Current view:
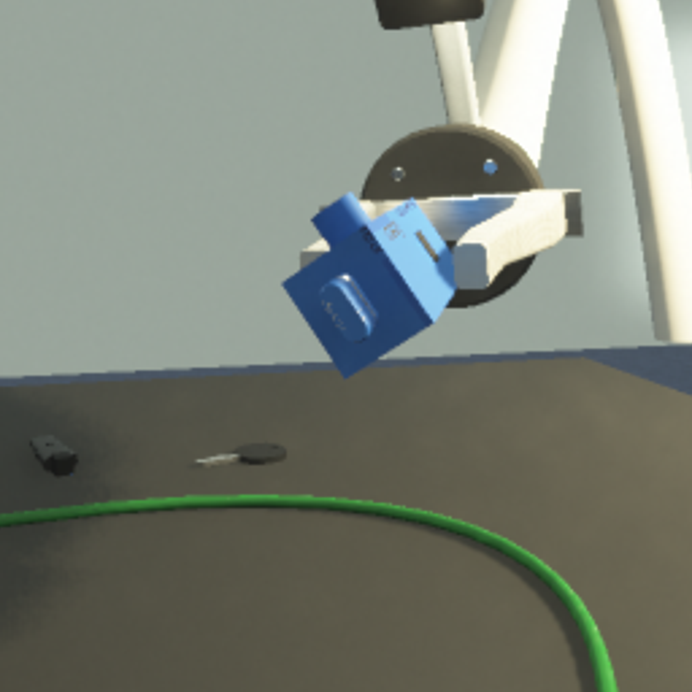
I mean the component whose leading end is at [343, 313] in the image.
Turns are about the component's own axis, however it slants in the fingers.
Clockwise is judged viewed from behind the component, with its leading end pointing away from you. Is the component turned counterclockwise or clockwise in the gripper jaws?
Clockwise
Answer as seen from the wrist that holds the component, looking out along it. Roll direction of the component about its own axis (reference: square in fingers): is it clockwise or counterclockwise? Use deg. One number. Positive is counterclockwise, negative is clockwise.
-31
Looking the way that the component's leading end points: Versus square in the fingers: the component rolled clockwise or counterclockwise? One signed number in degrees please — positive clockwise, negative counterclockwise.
31
